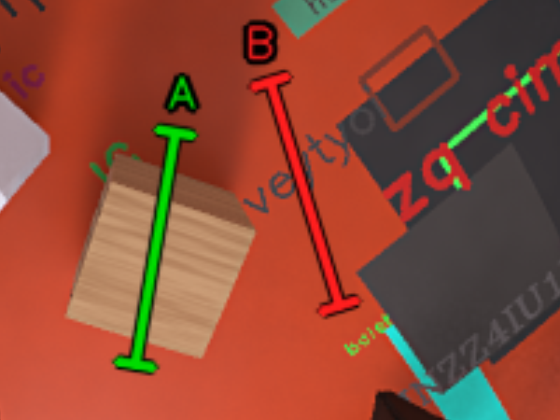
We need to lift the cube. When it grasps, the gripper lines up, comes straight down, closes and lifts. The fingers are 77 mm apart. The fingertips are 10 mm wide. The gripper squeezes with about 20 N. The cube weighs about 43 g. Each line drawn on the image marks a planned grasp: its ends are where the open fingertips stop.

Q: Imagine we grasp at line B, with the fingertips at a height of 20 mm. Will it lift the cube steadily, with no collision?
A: No.
